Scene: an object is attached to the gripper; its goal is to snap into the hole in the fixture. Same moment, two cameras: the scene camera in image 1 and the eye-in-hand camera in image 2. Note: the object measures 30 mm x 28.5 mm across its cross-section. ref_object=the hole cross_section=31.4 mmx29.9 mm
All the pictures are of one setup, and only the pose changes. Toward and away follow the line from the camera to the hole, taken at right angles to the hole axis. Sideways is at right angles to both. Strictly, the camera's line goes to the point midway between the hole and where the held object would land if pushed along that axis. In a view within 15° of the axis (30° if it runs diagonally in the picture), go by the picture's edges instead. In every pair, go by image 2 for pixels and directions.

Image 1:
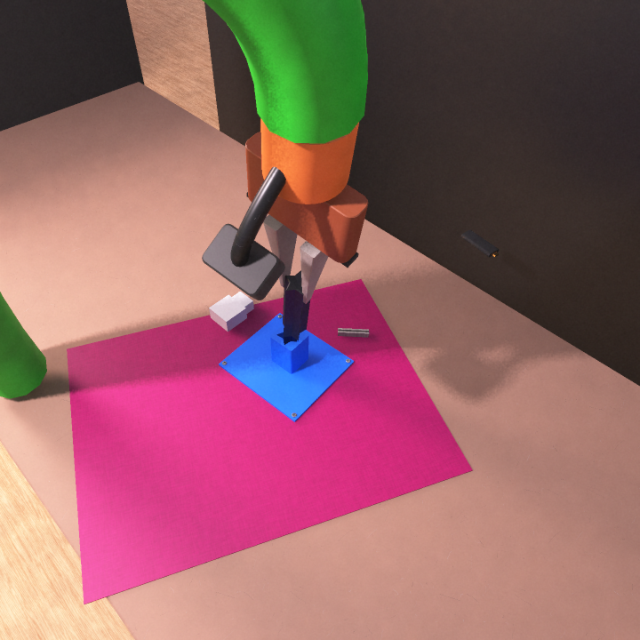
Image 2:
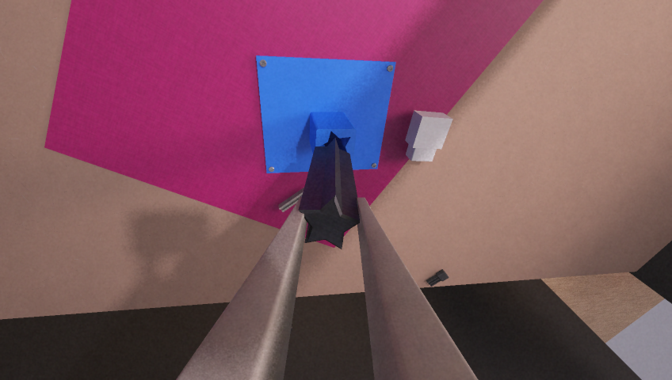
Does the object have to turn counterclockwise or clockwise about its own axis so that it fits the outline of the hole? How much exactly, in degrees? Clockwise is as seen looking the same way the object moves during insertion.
Counterclockwise, 27.2 degrees
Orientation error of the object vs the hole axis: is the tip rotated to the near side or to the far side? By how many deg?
Far side, 13.3 degrees

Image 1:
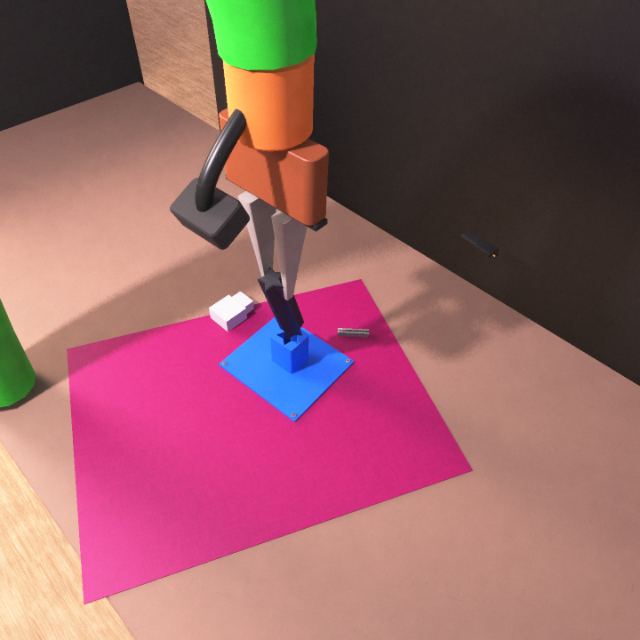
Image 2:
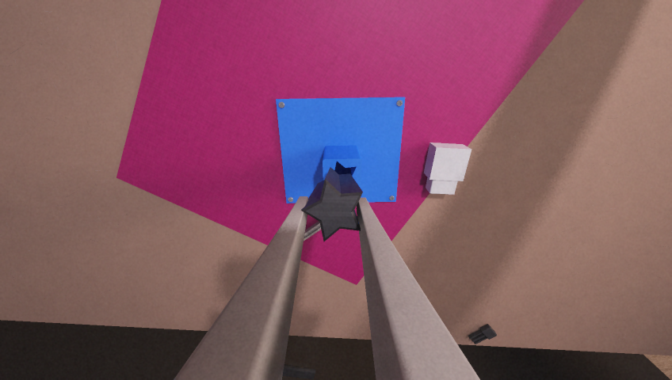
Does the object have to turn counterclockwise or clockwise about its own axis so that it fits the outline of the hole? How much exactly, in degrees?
Counterclockwise, 2.1 degrees
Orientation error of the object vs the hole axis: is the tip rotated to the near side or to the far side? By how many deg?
Far side, 16.5 degrees

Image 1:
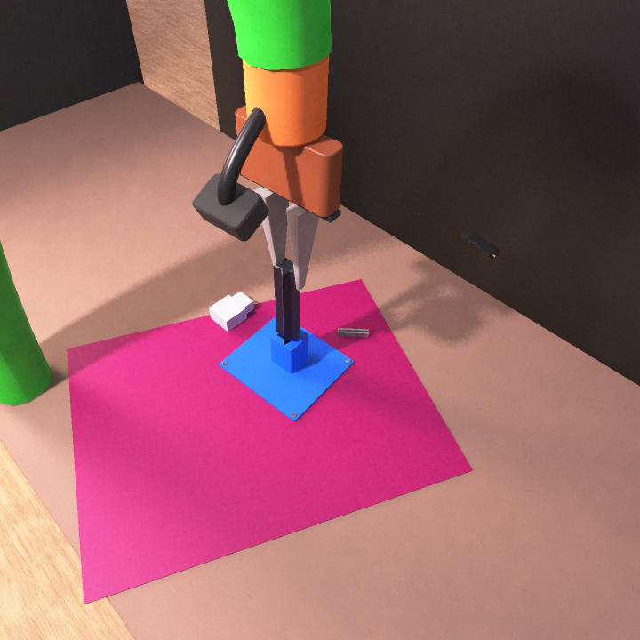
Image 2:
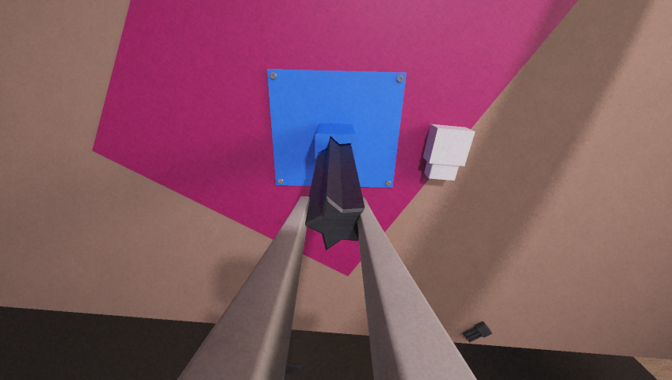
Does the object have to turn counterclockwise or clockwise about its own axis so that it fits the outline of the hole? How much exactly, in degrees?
0.0 degrees
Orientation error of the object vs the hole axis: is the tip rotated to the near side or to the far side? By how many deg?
0.0 degrees

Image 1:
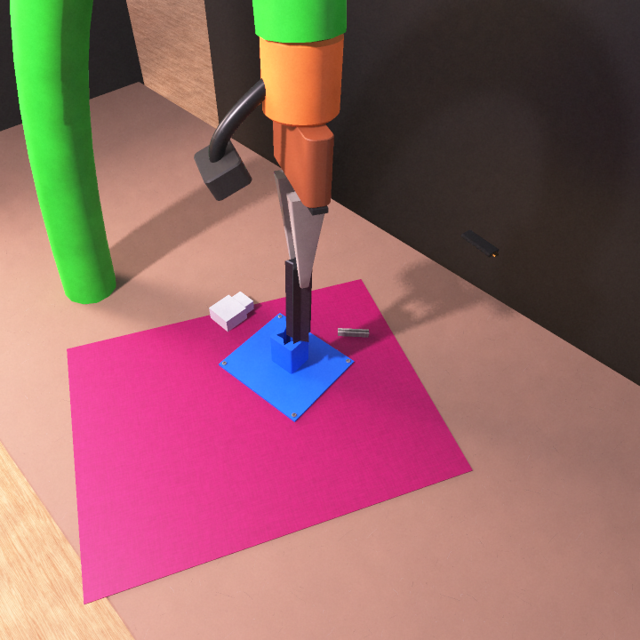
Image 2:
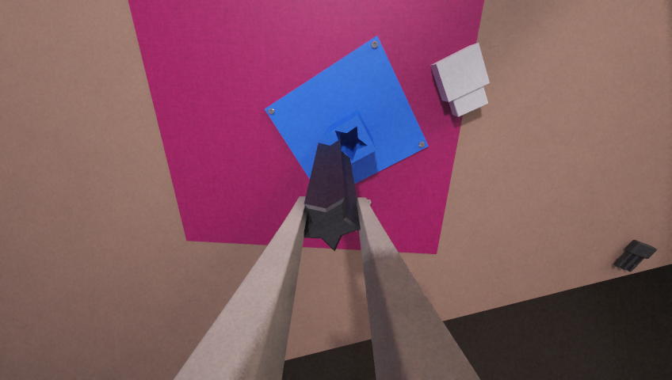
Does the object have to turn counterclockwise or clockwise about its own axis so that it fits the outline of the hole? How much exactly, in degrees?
Counterclockwise, 2.8 degrees
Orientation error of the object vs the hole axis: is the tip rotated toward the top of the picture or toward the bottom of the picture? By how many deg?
Up, 1.9 degrees

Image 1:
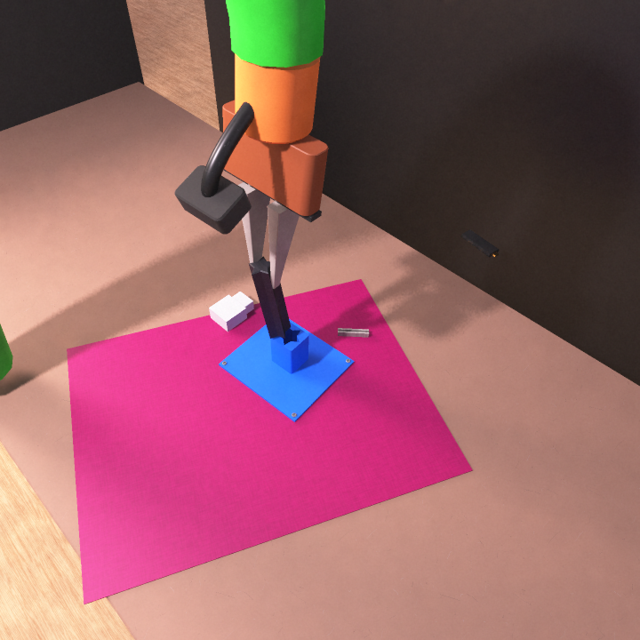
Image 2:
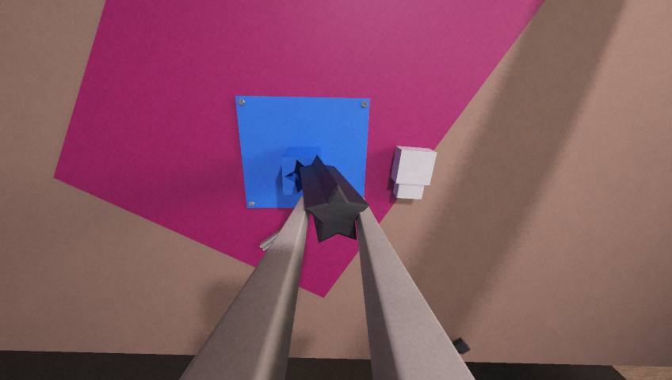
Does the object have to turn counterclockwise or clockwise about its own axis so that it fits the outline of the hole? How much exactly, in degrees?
Counterclockwise, 17.3 degrees
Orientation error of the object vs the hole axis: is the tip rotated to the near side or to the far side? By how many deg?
Far side, 6.6 degrees

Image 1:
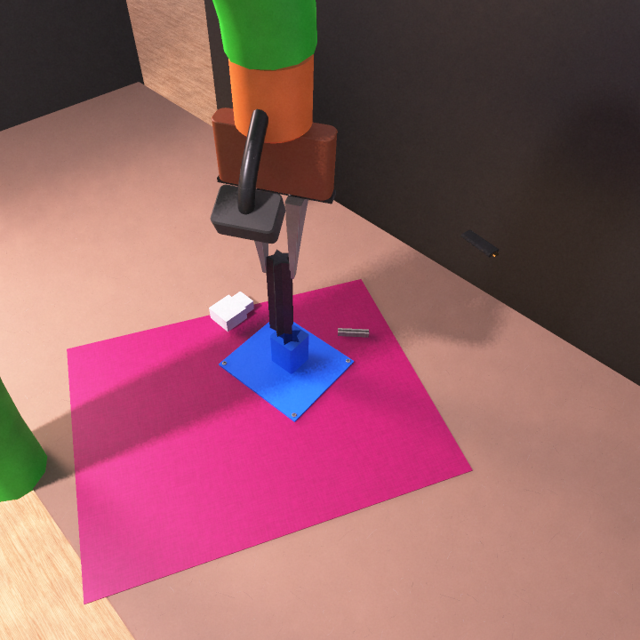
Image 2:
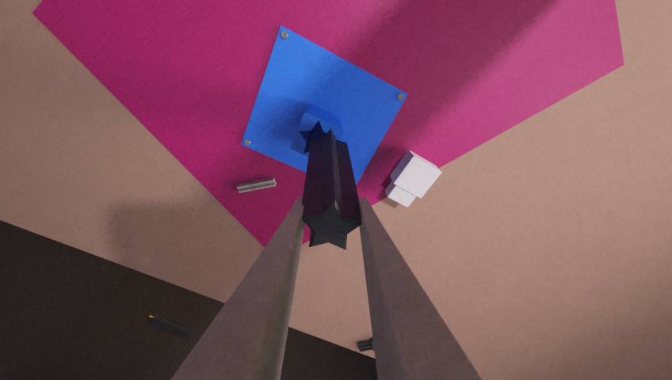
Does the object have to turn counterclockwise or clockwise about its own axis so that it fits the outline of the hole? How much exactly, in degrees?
Clockwise, 0.2 degrees
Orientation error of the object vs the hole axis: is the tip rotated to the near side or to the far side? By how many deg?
Near side, 2.9 degrees
